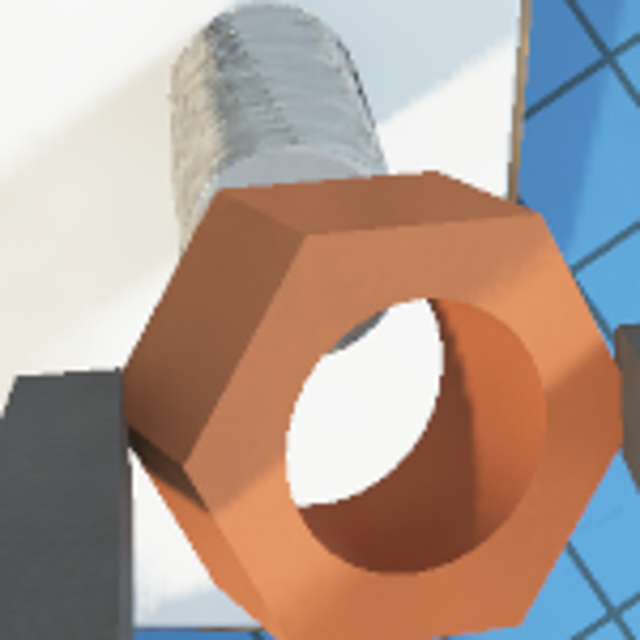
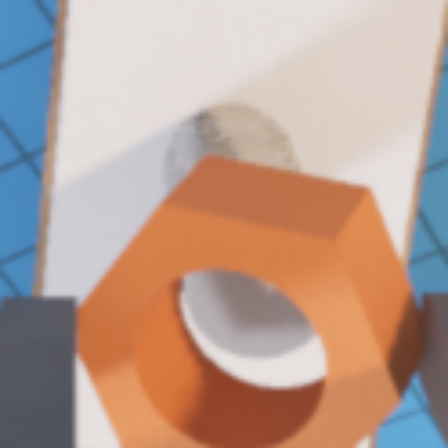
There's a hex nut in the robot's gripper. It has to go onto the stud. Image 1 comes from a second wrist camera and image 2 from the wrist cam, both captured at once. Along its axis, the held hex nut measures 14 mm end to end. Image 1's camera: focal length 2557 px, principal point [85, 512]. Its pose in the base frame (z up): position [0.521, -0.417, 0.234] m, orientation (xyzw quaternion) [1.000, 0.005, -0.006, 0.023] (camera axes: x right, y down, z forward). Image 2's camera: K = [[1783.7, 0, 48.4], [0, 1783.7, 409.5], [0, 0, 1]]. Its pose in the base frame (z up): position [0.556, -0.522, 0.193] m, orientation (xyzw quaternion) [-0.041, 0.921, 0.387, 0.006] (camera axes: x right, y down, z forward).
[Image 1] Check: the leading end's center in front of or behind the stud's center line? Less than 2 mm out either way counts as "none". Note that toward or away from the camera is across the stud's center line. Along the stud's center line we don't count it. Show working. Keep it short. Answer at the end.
Image 1: leading end at [322, 378], stud at [294, 257]
Image 2: leading end at [270, 301], stud at [262, 288]
Let g be the gap along the axis, d the offset away from image 1's camera, and s the offset to the right in image 1
s ≈ 0.3 mm
In image 1 it looks 7.8 mm out along the axis: 0.32 g + 0.95 d = 7.8
In image 2 it looks 1.3 mm out along the axis: 0.36 g - 0.92 d - 0.15 s = 1.3
Solving: g = 13.3 mm, d = 3.7 mm
Answer: Behind
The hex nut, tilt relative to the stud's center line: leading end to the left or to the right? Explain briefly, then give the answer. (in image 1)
Leading end at [322, 378]
10 mm back along its center line: [391, 422]
If it were straight, that would be at [333, 438]
The difference has a component of 59.9 px to the right
At about 16.82 px/mm, that's 59.9 / 16.82 = 3.6 mm
Its rear end leans asin(3.6 / 10) = 21° that way, so its leading end points to the left
Answer: Left
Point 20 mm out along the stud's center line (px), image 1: [314, 361]
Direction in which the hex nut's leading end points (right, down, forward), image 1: [-0.33, -0.31, 0.89]
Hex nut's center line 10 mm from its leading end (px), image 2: [239, 345]
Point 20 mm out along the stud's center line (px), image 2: [284, 367]
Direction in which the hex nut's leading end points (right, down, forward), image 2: [0.37, -0.43, 0.83]
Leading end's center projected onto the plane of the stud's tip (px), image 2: [256, 253]
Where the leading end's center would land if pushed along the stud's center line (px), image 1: [308, 307]
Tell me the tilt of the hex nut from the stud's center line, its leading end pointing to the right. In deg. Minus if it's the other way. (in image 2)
21
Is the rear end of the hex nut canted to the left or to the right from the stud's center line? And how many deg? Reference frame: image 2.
21° left
